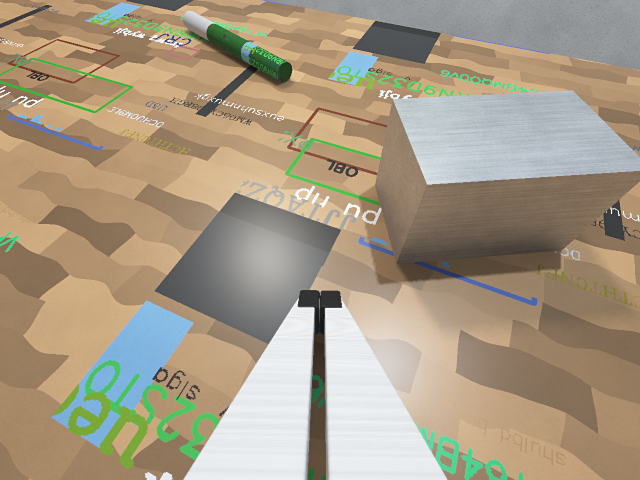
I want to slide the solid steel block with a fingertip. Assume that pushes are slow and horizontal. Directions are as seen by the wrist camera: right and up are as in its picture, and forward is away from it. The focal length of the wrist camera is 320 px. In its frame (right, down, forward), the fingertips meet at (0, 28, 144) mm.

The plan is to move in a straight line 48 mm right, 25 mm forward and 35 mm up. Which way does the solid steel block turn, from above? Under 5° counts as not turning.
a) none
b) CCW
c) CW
a
